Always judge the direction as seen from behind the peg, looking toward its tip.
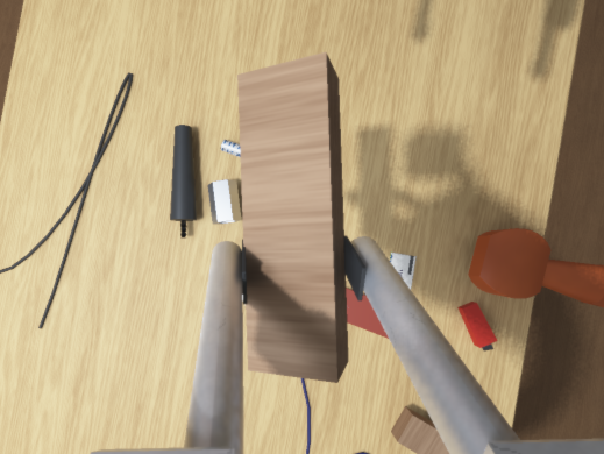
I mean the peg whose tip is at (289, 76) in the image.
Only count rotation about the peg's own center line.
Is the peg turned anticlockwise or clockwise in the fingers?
Anticlockwise
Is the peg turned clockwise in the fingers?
No
